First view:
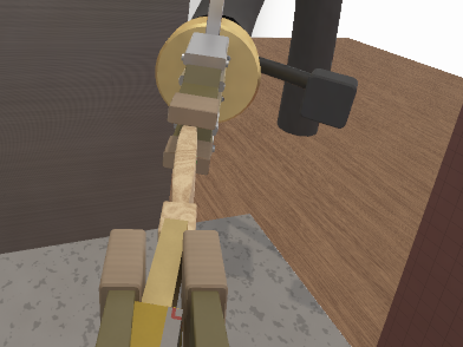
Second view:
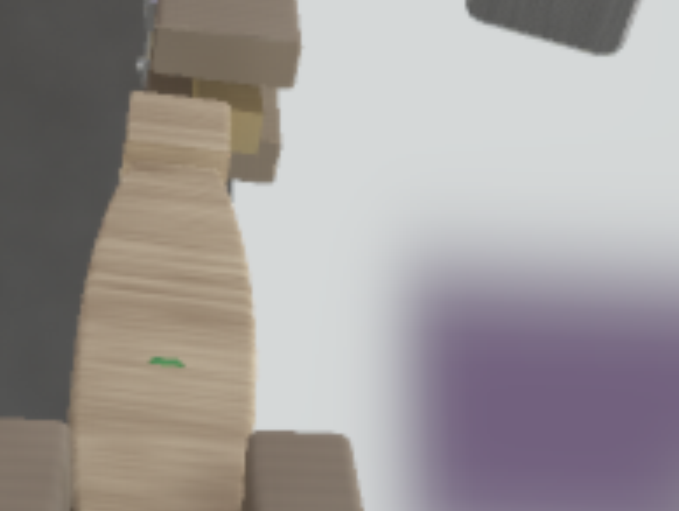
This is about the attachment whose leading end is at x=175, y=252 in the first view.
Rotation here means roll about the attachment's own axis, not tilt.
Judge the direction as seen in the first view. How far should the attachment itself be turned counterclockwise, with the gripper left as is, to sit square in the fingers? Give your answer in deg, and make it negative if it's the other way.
-4.5
